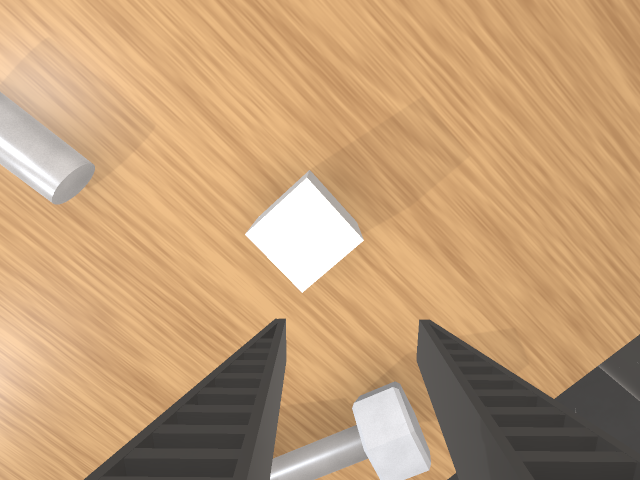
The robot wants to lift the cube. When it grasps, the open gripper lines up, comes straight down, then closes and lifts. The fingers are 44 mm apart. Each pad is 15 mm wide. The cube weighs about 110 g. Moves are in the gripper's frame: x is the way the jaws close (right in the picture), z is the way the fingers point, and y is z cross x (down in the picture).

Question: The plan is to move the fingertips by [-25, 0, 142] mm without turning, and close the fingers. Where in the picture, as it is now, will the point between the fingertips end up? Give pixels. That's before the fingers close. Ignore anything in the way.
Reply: [300, 234]

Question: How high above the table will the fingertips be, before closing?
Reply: 18 mm

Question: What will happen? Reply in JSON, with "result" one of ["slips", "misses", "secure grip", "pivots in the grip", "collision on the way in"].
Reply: {"result": "collision on the way in"}

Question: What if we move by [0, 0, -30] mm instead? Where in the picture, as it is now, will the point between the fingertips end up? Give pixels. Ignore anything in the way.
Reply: [359, 396]

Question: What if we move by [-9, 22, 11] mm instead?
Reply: [325, 377]

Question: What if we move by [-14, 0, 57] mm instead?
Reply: [314, 279]

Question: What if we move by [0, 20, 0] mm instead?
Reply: [350, 391]

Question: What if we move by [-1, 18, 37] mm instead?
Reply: [342, 334]

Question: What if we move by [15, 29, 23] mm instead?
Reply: [383, 374]

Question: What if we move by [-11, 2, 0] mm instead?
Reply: [319, 345]
